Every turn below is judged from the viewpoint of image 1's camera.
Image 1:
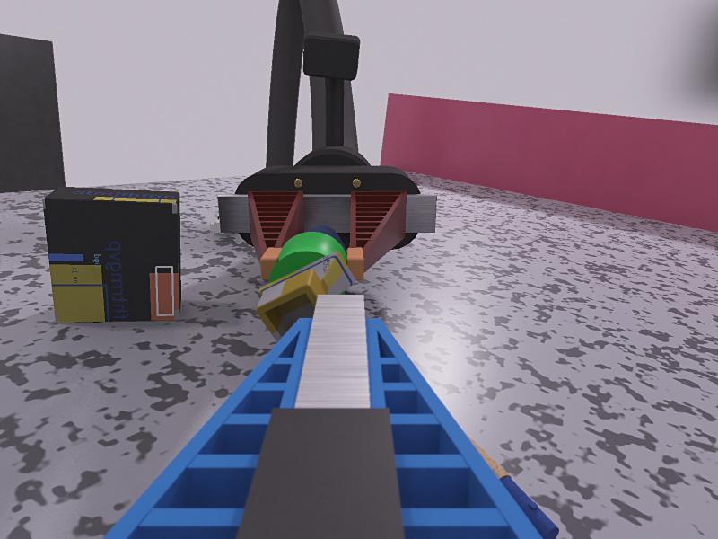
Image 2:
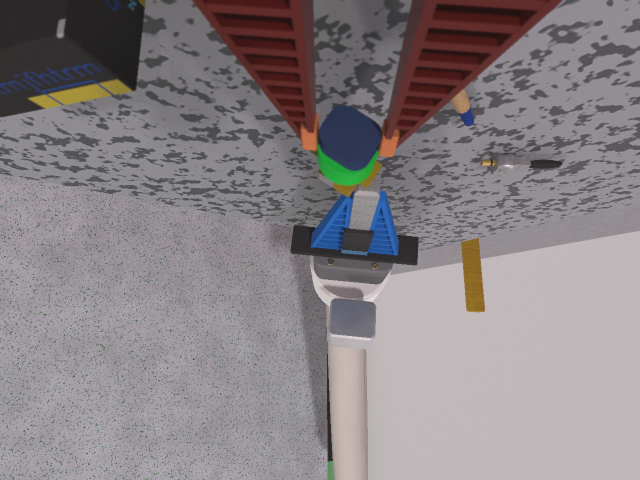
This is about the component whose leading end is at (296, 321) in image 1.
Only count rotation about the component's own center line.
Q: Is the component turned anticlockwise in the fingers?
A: yes
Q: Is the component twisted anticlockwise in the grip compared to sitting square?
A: yes
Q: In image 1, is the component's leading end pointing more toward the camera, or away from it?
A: toward
